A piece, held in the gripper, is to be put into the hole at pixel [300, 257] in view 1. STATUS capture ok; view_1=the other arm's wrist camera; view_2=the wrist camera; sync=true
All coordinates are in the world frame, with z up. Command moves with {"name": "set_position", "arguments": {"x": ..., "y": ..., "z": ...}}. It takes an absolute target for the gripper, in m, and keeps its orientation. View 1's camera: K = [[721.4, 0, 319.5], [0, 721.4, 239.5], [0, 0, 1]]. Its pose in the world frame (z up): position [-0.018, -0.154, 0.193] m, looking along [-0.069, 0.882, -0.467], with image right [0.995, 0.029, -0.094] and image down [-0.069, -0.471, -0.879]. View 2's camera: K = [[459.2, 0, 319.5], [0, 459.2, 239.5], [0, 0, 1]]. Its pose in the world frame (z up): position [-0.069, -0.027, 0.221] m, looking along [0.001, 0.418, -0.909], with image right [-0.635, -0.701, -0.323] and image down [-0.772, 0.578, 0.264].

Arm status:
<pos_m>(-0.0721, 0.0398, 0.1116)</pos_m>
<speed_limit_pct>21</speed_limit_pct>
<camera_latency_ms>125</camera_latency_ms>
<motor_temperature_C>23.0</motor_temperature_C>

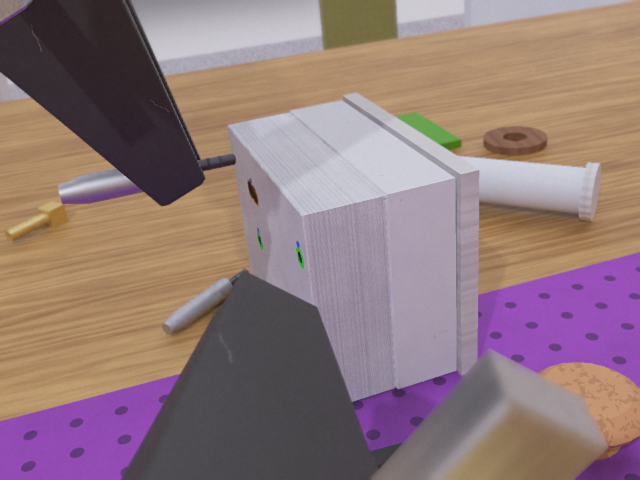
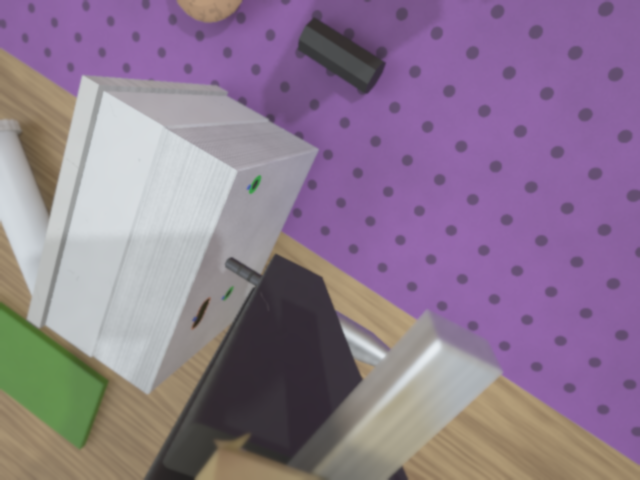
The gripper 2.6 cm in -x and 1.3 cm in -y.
{"name": "set_position", "arguments": {"x": -0.0981, "y": 0.0268, "z": 0.1116}}
